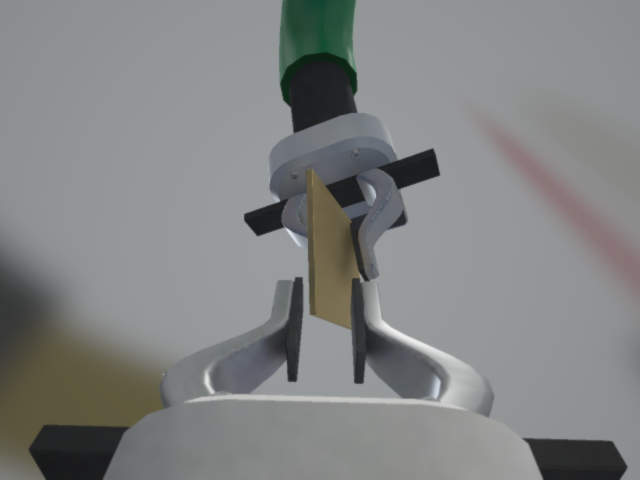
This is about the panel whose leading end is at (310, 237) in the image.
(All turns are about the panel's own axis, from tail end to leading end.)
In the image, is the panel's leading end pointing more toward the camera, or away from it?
toward
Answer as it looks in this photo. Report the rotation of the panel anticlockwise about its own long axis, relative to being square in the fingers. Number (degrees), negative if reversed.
-11
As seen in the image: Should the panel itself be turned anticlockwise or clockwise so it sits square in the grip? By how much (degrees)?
anticlockwise, 11°
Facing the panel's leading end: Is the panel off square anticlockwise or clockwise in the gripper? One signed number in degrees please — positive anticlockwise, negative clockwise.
-11
